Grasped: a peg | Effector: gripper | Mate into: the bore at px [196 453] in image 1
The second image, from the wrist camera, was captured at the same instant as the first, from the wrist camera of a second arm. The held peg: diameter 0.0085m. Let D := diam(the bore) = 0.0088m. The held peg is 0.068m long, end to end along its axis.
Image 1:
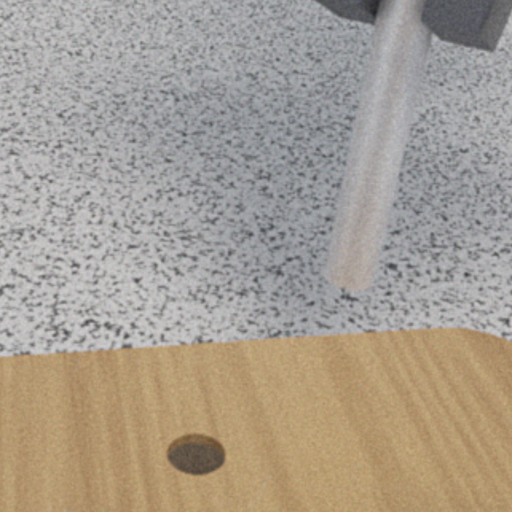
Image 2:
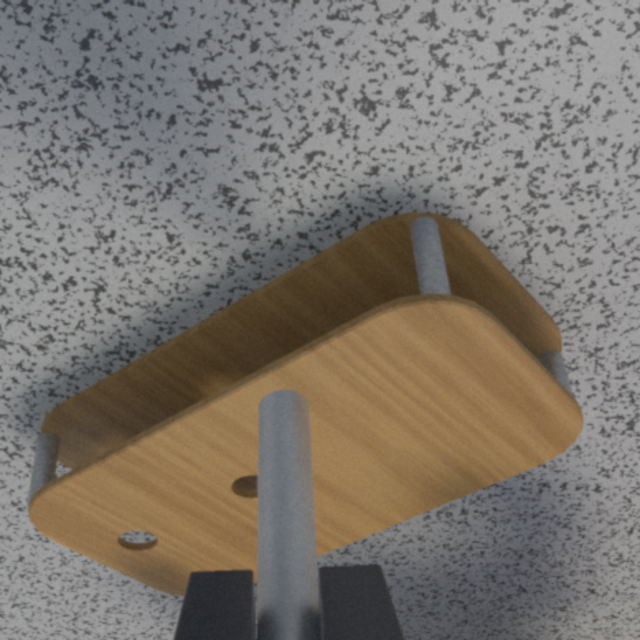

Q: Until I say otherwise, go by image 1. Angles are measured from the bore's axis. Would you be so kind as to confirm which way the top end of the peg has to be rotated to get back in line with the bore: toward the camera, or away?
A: Toward
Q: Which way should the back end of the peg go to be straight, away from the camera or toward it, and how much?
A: Toward the camera, 9 degrees.
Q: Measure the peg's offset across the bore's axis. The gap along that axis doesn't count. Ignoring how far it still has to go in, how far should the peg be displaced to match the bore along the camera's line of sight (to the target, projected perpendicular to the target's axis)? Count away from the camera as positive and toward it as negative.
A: -36.3 mm
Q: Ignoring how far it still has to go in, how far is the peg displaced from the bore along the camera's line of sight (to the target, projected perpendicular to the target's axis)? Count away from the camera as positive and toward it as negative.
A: +36.3 mm
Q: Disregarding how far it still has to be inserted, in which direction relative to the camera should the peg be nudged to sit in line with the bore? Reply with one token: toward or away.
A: toward
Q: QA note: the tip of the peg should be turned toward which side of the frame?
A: Right
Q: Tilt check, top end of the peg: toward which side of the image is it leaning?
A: Right
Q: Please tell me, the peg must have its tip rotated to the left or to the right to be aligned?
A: To the right.
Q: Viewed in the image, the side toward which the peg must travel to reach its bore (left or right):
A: Left
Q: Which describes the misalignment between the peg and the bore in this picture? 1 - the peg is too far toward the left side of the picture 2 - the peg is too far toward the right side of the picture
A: 2
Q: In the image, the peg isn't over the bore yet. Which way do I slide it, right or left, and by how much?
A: Left, 19.8 mm
